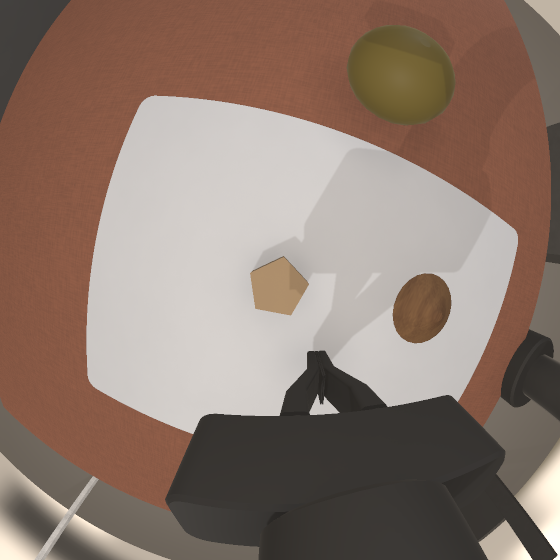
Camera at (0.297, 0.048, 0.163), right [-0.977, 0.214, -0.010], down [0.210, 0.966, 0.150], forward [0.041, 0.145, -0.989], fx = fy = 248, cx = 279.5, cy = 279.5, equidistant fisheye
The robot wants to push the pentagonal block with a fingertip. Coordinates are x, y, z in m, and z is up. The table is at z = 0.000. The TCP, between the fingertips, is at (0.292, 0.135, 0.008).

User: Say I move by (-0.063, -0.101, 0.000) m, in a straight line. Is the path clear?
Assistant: Yes
